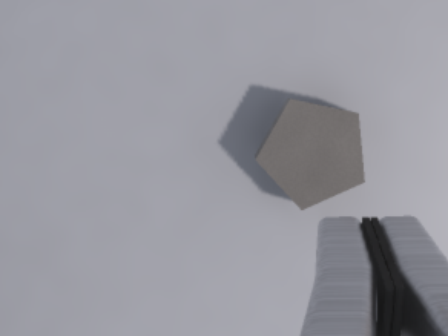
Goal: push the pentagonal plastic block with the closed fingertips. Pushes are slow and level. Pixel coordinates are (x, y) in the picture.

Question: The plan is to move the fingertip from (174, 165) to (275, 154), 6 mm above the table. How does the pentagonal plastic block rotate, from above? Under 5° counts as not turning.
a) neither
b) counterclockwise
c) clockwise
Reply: a
